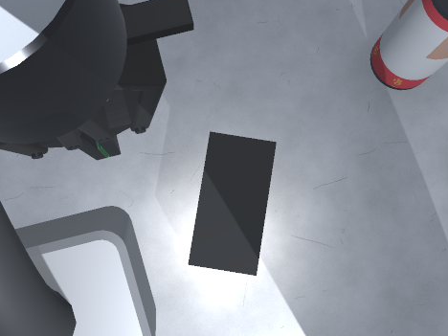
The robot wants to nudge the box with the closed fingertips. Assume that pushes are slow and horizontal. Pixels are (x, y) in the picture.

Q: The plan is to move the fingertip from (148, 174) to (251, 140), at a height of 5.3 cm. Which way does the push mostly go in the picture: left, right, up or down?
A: right

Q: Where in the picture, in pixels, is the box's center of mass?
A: (230, 208)

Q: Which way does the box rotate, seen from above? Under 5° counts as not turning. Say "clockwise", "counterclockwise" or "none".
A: clockwise
